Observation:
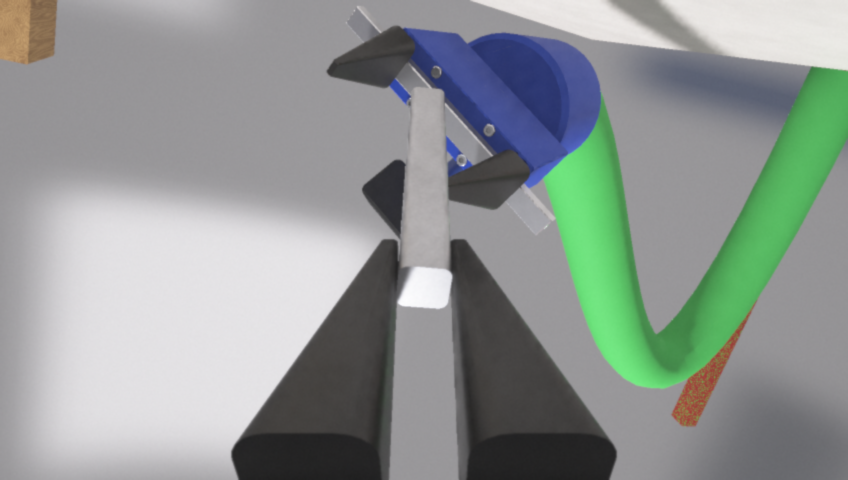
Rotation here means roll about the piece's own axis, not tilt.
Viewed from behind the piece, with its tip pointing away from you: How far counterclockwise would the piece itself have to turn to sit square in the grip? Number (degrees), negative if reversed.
6

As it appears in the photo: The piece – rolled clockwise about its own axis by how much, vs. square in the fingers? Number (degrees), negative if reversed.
6

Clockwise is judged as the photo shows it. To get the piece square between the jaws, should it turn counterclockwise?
yes
